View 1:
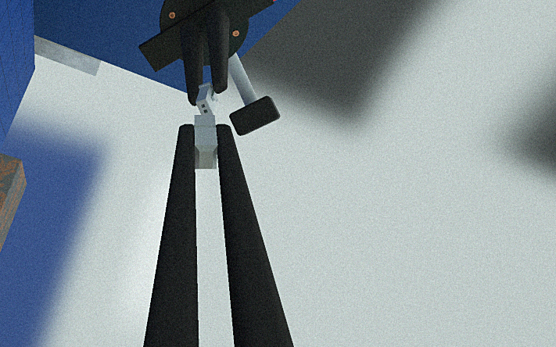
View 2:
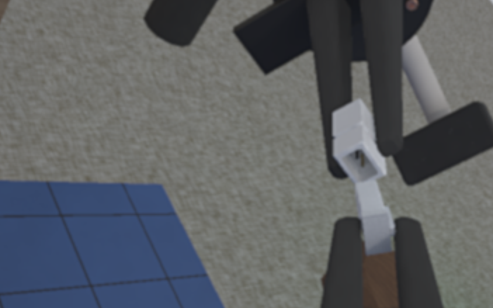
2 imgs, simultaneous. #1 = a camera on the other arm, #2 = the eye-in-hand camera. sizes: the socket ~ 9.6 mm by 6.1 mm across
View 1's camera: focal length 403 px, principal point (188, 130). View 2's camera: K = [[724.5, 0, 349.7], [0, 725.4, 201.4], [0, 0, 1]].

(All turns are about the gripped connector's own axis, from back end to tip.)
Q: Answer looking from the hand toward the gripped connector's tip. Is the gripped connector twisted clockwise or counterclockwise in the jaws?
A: Counterclockwise

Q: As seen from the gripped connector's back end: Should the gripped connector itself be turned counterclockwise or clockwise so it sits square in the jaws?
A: Clockwise

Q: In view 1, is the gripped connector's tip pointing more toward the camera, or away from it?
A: Toward

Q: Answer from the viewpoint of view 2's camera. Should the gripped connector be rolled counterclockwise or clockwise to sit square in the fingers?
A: Clockwise

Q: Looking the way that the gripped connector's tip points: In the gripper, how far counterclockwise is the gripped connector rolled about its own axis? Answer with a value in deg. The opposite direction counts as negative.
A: 6.7
